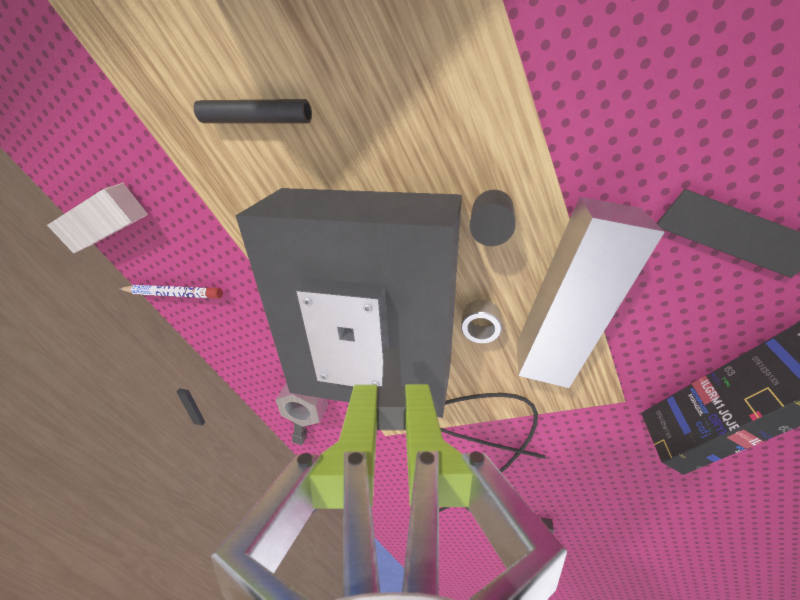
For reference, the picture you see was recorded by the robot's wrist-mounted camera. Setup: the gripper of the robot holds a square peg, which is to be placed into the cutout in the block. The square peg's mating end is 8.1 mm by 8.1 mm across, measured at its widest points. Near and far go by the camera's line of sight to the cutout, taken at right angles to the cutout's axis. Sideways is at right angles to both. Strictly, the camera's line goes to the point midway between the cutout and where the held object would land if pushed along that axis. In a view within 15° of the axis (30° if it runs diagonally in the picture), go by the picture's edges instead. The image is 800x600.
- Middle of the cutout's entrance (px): [346, 334]
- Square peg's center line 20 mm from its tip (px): [391, 376]
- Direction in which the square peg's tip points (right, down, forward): [-0.02, -0.38, 0.93]
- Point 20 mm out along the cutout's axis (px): [332, 359]
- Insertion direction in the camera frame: [0.22, -0.55, 0.81]
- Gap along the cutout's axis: 0.76 cm
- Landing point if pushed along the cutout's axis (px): [394, 344]
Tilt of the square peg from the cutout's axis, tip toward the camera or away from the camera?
Away
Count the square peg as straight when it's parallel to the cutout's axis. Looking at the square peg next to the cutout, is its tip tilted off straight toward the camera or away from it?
Its tip is tilted off away from the camera.
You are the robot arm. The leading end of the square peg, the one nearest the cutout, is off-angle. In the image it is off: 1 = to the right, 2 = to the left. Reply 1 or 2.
2
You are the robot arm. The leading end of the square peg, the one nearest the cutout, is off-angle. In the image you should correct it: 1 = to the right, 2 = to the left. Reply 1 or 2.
1
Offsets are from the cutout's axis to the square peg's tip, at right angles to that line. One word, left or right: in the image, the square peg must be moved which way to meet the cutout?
left
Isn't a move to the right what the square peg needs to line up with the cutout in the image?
No
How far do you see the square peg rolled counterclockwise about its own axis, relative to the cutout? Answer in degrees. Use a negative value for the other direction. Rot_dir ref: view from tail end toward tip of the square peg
-1.3
